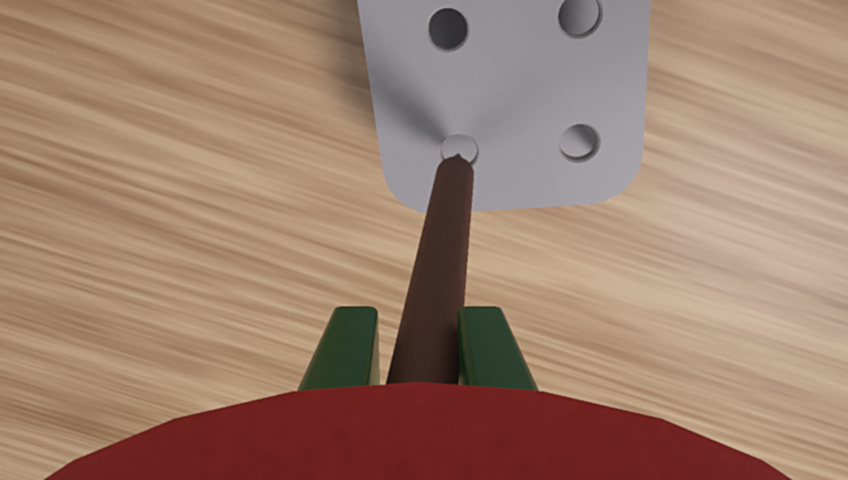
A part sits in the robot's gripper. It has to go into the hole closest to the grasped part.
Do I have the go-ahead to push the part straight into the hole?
Yes. It's lined up and straight, so push it straight in.
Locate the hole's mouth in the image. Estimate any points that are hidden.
[458, 152]
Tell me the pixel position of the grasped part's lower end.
[458, 154]
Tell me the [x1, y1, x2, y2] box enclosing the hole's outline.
[440, 134, 476, 169]
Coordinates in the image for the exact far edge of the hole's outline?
[455, 169]
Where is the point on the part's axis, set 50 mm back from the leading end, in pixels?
[444, 241]
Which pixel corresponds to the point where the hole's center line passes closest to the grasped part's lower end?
[458, 154]
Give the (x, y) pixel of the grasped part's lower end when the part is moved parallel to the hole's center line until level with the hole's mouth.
[458, 153]
